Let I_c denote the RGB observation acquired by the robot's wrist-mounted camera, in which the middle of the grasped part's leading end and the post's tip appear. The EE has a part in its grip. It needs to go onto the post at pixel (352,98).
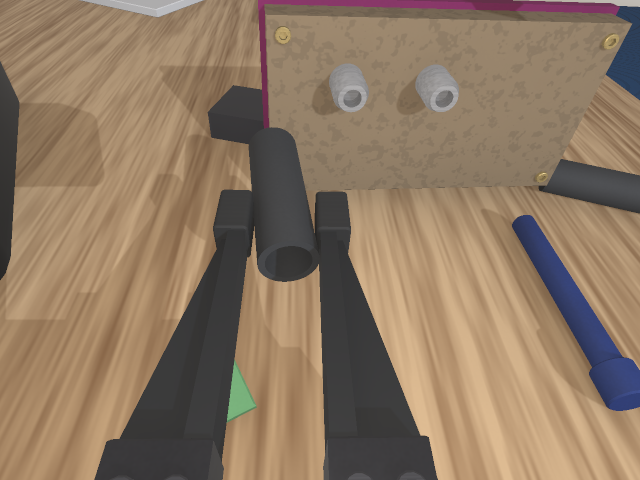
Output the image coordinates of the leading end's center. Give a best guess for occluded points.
x=272, y=147
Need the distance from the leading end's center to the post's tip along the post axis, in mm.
1.2 mm
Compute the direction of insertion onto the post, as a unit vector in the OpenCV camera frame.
[-0.10, -0.69, 0.71]
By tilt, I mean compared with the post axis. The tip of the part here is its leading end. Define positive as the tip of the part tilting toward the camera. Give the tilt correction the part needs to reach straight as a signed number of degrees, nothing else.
-3
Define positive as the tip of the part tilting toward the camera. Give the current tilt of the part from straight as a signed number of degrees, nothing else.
3
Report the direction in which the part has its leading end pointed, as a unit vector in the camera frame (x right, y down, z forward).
[-0.16, -0.72, 0.67]
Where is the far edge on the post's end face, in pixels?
x=353, y=111
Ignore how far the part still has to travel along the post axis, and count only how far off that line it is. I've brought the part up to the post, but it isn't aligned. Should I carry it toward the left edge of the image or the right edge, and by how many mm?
The right edge, 29.1 mm
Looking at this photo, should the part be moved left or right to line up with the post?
It should be moved right.
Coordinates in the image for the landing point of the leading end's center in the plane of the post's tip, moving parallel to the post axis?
x=272, y=145
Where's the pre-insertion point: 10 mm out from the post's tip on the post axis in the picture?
x=357, y=113
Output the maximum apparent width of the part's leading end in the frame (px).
47 px
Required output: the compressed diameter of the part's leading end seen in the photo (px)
40 px
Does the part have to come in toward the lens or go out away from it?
in
